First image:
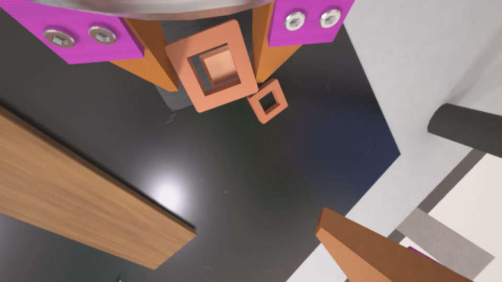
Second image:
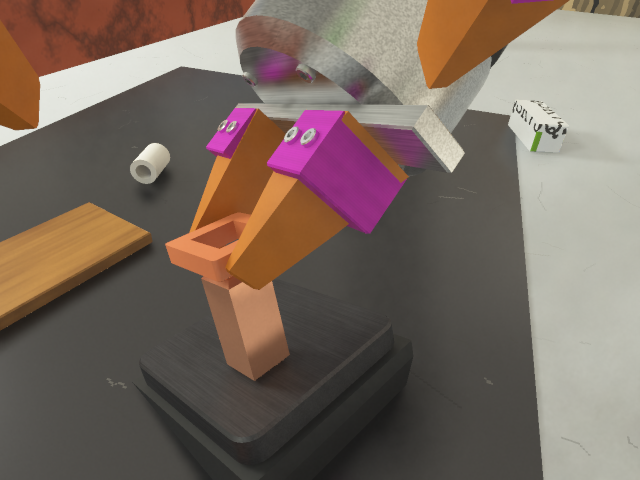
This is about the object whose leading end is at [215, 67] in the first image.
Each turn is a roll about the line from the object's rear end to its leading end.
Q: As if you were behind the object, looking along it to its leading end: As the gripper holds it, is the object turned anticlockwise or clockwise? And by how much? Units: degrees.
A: 14.5 deg anticlockwise
